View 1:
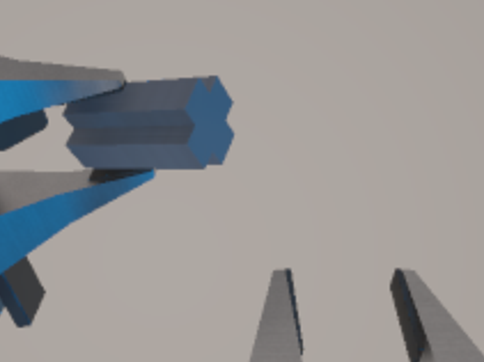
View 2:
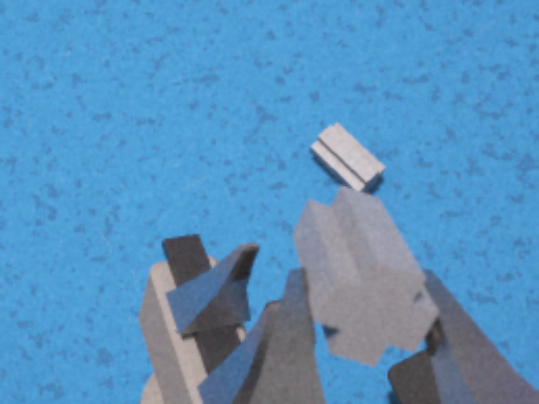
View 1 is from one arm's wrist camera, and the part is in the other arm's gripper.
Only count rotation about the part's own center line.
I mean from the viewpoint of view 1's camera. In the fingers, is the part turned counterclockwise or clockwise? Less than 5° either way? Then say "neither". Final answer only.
Counterclockwise
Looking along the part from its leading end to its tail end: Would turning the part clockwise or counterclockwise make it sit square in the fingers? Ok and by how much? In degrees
Clockwise, 19°
